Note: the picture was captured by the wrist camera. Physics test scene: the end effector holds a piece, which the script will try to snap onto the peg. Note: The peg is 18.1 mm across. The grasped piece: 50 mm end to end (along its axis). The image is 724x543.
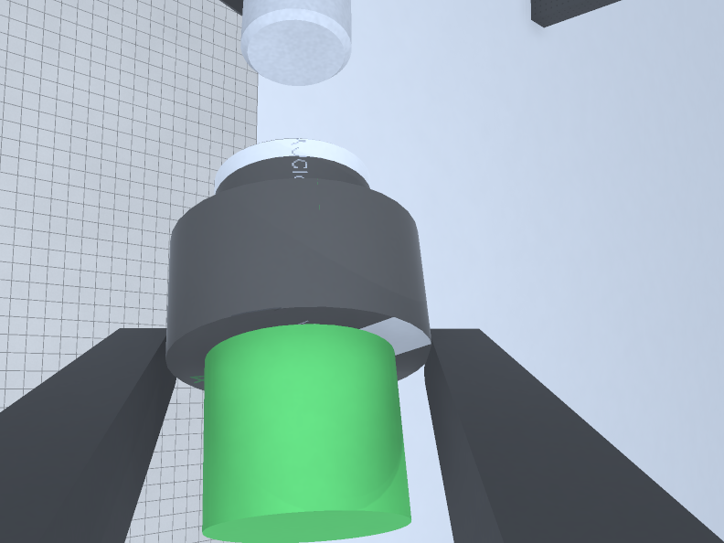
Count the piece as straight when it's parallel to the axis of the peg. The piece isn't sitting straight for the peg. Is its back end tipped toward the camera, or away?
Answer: Toward
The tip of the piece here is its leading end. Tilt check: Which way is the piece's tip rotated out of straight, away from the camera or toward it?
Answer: The tip is rotated 2.5° away from the camera.
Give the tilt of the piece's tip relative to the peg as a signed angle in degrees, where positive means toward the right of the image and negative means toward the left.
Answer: -3.4°
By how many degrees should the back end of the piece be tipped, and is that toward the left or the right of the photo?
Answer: 3.4°, toward the left.
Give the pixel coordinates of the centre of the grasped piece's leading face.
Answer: (292, 184)
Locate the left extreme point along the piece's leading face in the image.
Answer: (214, 185)
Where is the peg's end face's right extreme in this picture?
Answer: (344, 57)
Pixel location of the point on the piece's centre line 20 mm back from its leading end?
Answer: (298, 306)
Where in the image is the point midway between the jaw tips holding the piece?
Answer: (300, 351)
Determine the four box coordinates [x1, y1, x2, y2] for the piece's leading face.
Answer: [214, 137, 369, 223]
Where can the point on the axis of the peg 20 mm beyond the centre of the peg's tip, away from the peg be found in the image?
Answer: (293, 159)
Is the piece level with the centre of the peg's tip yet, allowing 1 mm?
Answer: no
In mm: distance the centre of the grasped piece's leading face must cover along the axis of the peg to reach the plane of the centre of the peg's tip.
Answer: 24.4 mm
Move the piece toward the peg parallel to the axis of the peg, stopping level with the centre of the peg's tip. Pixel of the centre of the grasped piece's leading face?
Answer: (296, 54)
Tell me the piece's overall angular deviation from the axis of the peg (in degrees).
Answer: 4.2
